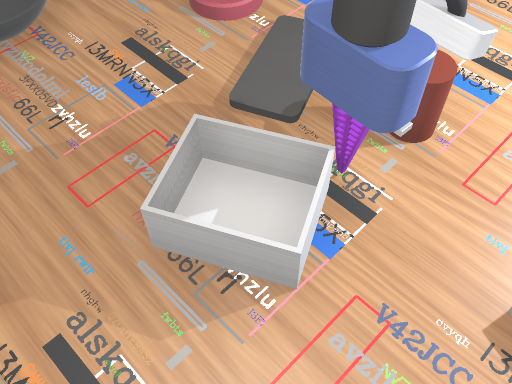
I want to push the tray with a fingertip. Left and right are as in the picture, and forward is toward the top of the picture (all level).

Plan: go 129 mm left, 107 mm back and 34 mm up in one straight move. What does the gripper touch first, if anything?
The tray
